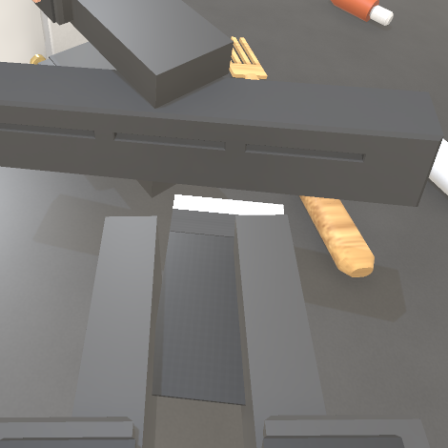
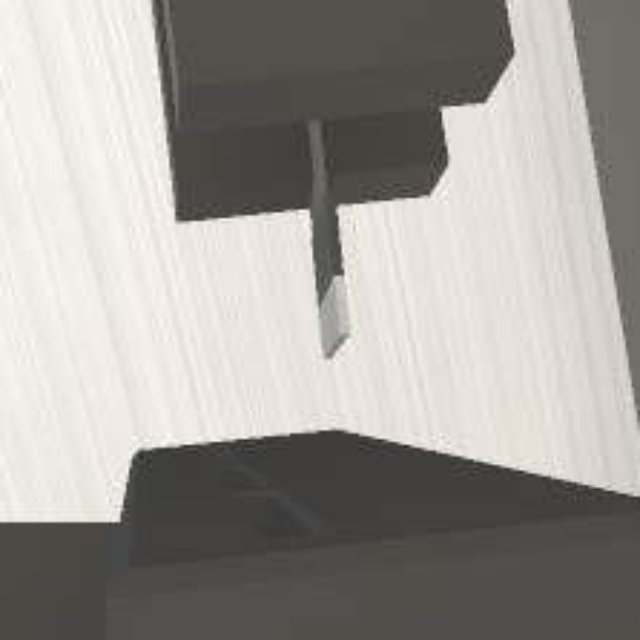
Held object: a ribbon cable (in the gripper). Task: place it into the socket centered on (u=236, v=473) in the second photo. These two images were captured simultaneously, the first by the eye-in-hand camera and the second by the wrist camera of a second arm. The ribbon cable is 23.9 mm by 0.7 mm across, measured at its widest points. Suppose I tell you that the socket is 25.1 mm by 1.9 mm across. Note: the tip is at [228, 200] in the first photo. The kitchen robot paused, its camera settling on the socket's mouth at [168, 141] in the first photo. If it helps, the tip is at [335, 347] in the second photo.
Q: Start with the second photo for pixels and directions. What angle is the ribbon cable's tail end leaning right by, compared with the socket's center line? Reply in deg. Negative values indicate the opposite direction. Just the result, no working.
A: 0

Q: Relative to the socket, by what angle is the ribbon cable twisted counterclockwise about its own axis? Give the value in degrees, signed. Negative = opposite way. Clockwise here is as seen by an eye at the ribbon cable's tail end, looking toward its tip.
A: -3

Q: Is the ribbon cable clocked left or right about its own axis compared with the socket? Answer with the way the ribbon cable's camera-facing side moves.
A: Left

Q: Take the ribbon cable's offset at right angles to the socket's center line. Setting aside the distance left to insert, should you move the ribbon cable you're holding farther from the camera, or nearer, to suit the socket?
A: Nearer

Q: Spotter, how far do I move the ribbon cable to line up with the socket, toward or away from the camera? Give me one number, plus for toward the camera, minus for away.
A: +15 mm

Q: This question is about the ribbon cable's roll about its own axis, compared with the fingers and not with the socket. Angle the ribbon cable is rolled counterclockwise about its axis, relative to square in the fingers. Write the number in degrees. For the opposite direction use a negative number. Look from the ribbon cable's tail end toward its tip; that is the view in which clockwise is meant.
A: -3

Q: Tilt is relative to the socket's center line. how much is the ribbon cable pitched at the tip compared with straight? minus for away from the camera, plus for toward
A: +3°

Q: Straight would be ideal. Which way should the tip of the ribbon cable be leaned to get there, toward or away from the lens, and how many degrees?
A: Away from the lens, 3°
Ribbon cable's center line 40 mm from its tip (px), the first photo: [221, 389]
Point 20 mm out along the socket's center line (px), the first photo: [150, 209]
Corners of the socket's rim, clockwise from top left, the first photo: [113, 133], [224, 143], [224, 149], [114, 139]
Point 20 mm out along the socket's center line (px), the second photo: [208, 169]
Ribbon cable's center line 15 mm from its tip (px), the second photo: [315, 153]
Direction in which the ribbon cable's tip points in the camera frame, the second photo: [0.10, 0.98, -0.18]
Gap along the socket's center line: 0.8 cm
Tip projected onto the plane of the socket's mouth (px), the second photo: [345, 450]
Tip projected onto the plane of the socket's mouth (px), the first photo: [231, 175]

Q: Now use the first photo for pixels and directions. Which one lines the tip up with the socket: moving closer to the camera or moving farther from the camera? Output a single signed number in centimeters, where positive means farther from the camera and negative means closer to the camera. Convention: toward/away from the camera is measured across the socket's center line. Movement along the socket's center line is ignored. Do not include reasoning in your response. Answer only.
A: -0.7
